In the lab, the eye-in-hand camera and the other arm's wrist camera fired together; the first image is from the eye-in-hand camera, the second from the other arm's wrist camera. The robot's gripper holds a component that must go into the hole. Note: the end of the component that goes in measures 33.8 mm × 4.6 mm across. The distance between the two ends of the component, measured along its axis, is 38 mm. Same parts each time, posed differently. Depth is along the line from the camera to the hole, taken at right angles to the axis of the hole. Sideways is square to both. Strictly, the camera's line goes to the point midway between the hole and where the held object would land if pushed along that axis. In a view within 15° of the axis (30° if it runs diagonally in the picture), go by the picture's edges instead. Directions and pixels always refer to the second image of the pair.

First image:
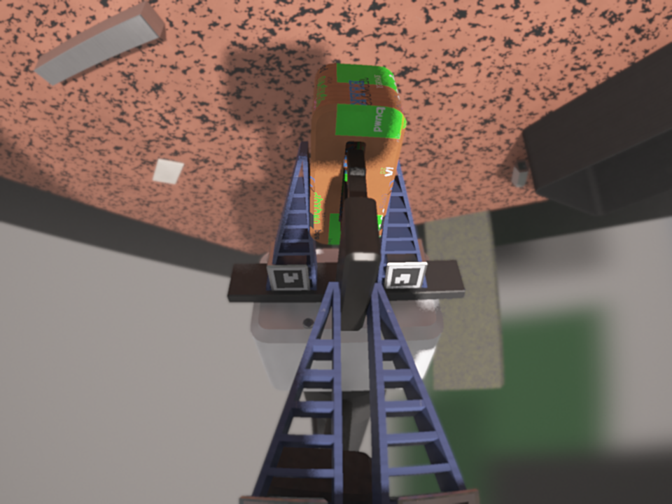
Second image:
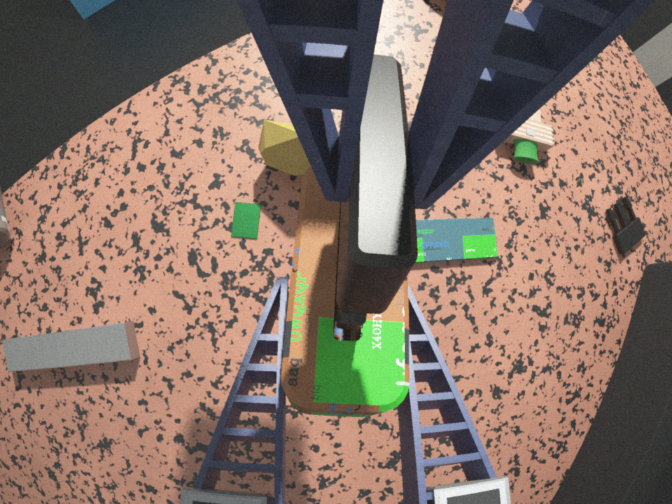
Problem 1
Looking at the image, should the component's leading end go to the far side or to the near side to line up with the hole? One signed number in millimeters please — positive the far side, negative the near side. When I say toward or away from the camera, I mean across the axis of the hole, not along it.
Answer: 0.0
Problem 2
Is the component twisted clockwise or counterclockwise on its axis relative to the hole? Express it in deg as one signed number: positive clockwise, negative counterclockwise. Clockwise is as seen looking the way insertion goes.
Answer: 0
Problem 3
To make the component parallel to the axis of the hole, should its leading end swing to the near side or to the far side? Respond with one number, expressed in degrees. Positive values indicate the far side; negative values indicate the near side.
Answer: 0
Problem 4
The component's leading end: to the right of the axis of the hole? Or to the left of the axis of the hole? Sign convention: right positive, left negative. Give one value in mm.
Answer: 0.0
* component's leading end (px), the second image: (350, 260)

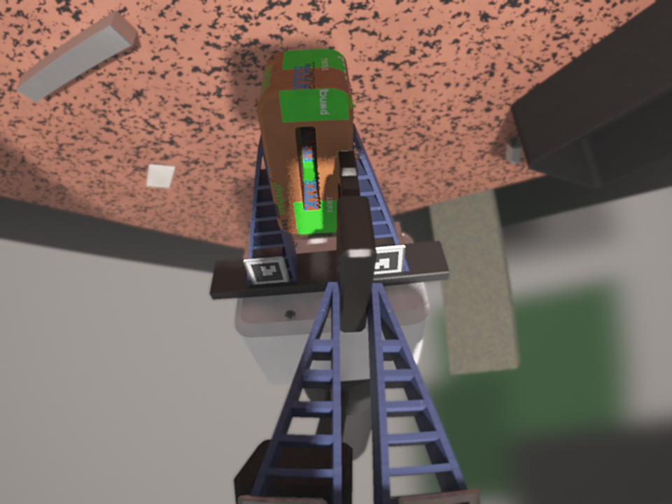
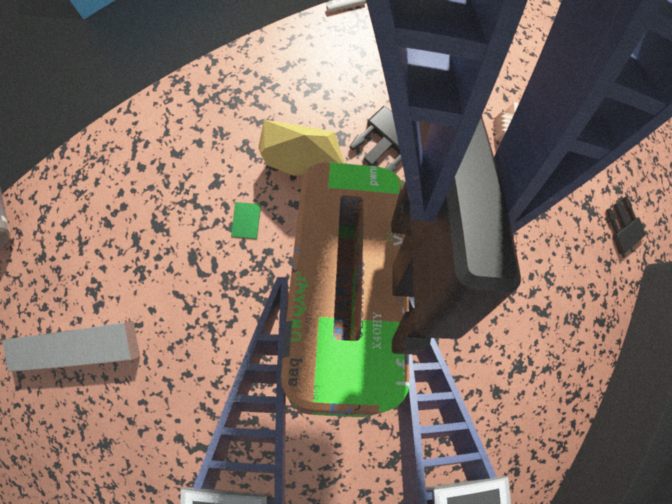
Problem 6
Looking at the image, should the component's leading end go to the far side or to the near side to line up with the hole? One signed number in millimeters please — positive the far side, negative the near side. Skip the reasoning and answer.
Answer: 1.2
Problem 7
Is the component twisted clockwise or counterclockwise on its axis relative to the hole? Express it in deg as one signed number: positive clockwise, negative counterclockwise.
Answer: 1
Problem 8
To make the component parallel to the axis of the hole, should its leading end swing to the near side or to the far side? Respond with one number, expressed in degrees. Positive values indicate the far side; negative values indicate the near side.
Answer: 3
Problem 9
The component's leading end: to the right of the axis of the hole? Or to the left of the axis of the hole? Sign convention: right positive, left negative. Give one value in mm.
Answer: 11.9
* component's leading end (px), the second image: (402, 282)

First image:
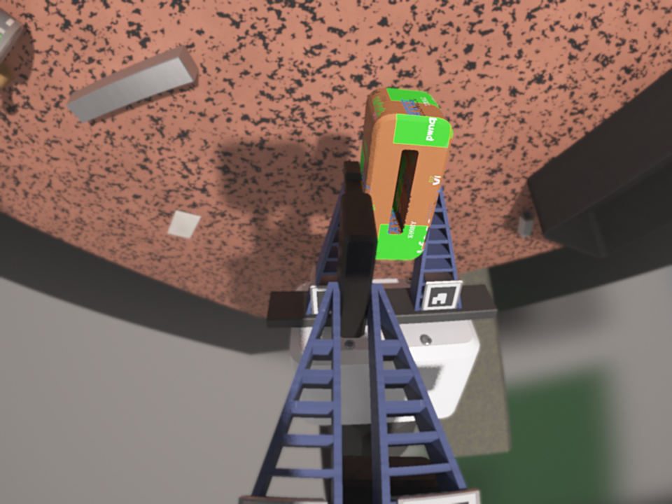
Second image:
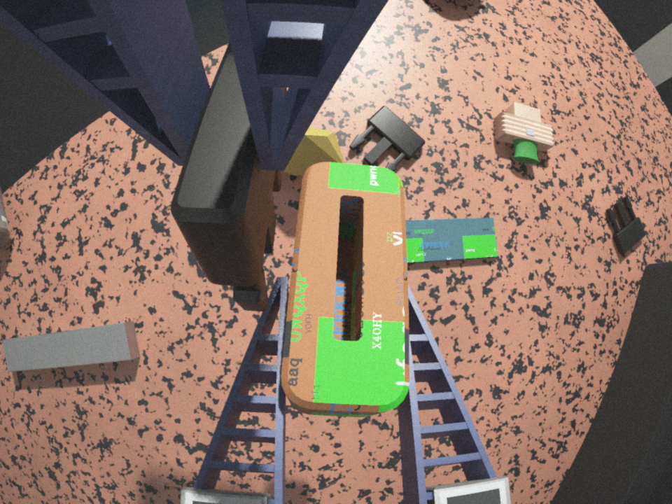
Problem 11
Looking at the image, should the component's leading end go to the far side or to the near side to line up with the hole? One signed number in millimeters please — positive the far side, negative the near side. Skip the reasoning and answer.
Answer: -1.7
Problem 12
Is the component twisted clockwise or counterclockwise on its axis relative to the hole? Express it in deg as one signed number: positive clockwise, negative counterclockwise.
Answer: -1
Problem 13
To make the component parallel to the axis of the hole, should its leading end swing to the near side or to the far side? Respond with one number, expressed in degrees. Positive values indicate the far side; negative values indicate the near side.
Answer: 0
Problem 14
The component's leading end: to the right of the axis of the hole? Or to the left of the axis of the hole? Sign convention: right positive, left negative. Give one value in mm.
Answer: -18.1
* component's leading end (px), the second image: (263, 239)
